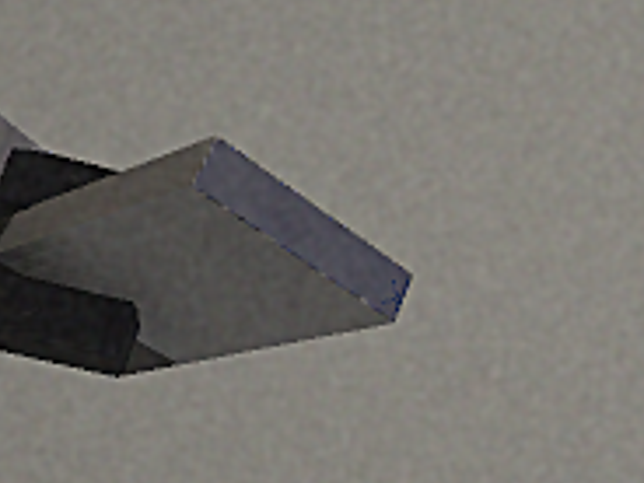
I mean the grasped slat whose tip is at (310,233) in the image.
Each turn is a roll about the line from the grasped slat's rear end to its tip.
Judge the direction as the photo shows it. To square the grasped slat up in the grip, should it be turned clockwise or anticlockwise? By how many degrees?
9 degrees anticlockwise
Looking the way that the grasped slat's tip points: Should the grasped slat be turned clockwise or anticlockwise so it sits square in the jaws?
Clockwise
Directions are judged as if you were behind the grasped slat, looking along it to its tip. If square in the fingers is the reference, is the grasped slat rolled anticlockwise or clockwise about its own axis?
Anticlockwise
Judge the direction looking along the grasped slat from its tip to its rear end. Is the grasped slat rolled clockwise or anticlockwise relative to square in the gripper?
Clockwise
